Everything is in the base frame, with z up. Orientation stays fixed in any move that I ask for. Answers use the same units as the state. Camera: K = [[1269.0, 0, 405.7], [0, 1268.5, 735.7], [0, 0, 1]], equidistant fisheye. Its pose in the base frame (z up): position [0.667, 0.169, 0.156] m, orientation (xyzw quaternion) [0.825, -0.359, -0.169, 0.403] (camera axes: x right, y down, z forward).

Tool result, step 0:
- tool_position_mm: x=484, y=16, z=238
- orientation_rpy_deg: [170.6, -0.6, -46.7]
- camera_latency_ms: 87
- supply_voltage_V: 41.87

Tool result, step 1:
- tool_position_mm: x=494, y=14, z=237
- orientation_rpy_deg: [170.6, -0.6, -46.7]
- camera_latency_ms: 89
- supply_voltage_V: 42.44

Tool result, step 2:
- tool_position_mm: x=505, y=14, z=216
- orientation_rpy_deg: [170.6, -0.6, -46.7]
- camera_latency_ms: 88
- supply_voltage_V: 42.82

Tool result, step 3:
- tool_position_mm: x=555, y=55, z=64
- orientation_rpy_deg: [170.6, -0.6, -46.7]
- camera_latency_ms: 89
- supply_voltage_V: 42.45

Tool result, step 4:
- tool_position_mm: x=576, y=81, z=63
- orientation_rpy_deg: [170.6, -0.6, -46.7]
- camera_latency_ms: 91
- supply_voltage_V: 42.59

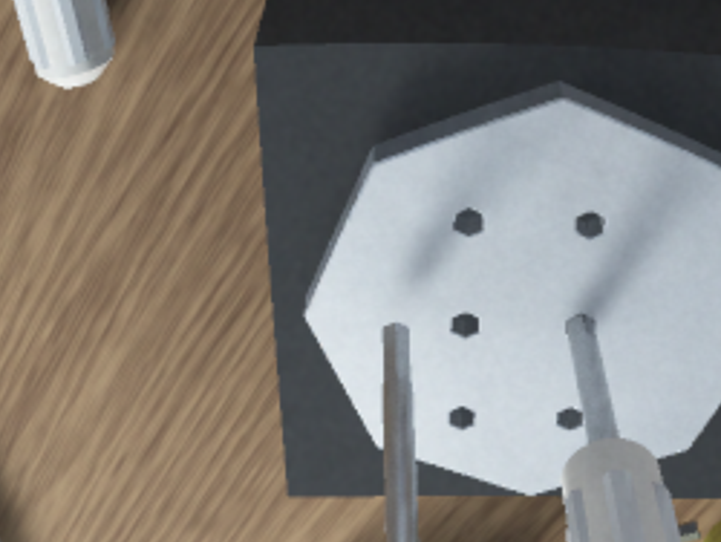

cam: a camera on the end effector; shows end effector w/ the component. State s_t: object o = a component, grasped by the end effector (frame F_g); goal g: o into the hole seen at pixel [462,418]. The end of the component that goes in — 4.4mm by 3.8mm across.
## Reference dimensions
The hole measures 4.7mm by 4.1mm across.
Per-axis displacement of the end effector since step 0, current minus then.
x=92, y=65, z=-175

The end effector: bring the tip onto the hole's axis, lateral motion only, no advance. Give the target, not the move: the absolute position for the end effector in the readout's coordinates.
x=569, y=60, z=63
